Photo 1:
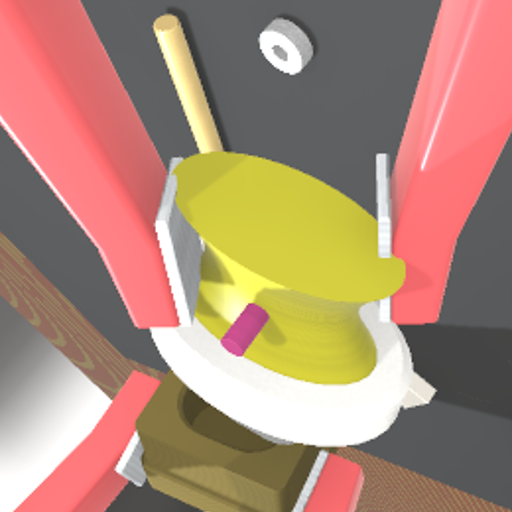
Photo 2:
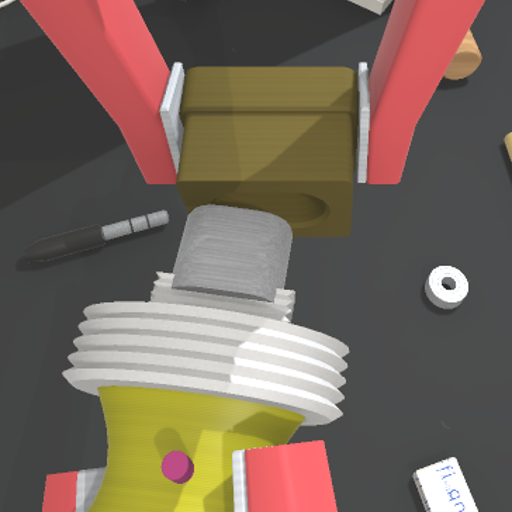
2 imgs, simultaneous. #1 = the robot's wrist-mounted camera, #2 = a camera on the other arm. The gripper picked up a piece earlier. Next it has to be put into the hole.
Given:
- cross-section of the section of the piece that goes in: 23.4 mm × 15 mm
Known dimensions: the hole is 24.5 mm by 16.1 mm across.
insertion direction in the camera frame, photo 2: [0.00, -0.87, 0.50]
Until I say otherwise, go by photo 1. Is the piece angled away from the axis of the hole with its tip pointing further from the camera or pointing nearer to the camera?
further
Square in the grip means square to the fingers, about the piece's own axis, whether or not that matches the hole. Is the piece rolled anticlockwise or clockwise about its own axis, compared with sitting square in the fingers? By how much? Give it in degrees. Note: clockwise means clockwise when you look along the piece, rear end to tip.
29.1° clockwise
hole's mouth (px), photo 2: (269, 211)
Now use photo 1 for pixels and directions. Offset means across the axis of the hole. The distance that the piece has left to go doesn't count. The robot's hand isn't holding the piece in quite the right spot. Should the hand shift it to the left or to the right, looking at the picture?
It should shift it to the left.
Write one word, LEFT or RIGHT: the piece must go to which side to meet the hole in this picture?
LEFT
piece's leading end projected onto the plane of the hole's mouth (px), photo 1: (268, 407)
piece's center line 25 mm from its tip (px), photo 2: (217, 334)
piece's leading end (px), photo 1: (268, 404)
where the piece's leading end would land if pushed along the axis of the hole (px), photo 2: (241, 217)
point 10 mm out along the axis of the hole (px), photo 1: (232, 384)
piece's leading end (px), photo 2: (241, 222)
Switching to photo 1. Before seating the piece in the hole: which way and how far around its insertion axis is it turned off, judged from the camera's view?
clockwise 4.6°
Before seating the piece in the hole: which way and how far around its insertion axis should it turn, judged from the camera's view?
counterclockwise 4.6°
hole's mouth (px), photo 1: (236, 407)
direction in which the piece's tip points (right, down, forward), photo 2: [0.11, -0.85, 0.52]
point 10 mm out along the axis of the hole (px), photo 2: (267, 254)
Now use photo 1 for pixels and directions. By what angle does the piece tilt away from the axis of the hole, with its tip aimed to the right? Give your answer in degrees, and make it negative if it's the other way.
-4.4
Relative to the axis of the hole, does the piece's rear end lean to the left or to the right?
right
